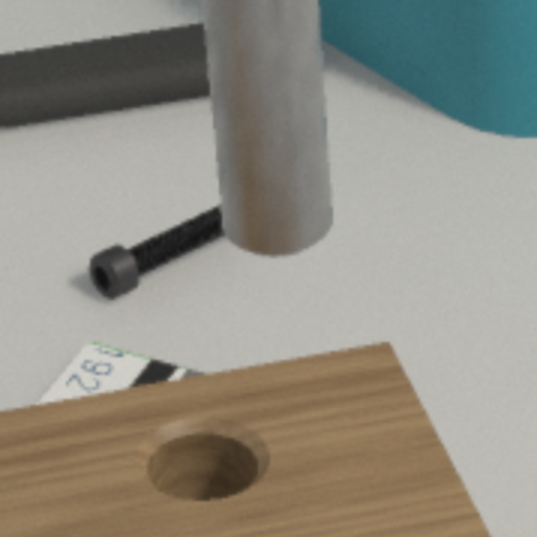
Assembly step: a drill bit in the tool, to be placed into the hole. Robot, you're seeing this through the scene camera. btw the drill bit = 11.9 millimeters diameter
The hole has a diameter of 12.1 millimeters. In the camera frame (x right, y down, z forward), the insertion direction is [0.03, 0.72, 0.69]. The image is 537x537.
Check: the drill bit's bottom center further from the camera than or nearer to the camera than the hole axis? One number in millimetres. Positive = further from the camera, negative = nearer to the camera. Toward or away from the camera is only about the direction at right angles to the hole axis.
16

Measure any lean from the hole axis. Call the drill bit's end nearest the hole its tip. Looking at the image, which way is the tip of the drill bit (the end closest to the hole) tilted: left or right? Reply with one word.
right

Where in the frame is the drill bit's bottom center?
(278, 230)

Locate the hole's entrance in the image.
(202, 458)

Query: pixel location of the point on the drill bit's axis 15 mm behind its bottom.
(269, 113)

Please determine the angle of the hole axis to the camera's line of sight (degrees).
52

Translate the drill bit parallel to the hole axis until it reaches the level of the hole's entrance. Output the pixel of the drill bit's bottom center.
(278, 368)

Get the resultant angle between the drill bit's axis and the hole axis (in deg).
4
